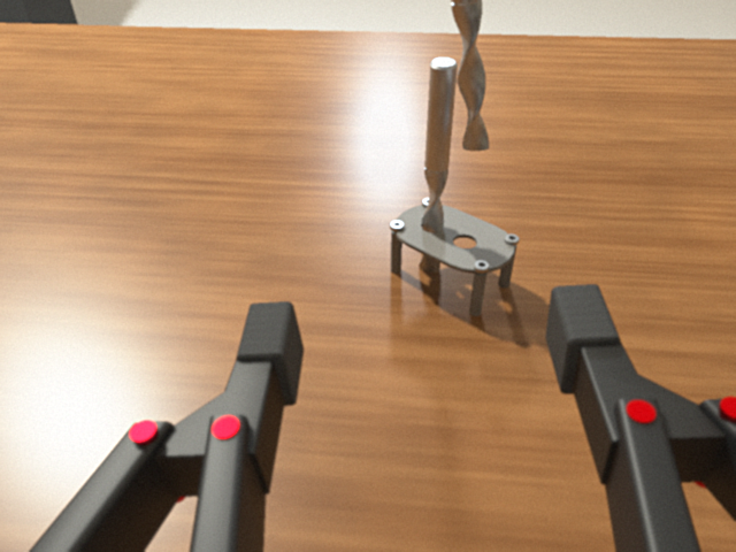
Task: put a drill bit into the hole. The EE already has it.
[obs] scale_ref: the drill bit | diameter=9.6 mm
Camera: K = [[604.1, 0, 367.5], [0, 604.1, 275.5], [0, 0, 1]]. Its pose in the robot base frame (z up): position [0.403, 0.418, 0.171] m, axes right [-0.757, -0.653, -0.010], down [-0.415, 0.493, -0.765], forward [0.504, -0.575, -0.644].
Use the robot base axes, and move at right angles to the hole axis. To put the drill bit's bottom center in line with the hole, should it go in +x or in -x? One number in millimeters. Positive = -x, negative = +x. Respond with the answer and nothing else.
0.0

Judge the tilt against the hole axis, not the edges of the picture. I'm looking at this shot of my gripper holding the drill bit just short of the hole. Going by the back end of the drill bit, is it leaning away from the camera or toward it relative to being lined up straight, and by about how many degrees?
Toward the camera, 2°

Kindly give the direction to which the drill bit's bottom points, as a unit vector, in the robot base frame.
[-0.12, -0.11, -0.99]

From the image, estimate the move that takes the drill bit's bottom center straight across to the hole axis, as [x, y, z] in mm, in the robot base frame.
[0.0, 0.0, 0.0]

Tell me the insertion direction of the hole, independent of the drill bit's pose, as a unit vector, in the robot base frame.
[0.00, 0.00, -1.00]

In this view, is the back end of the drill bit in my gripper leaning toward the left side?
Yes

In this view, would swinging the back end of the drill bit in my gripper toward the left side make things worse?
Yes

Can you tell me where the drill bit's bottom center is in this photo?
(475, 148)

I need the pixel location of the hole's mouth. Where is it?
(465, 241)

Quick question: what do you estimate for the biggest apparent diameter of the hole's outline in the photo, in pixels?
24 px

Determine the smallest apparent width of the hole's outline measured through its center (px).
14 px

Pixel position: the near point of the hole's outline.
(464, 248)

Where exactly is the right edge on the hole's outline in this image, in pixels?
(477, 242)

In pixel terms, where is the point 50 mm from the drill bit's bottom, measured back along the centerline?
(466, 4)

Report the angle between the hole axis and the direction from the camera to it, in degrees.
54 degrees

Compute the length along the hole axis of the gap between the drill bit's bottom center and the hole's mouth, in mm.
42.0 mm

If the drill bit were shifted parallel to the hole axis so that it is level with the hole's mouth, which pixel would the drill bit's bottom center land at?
(465, 241)
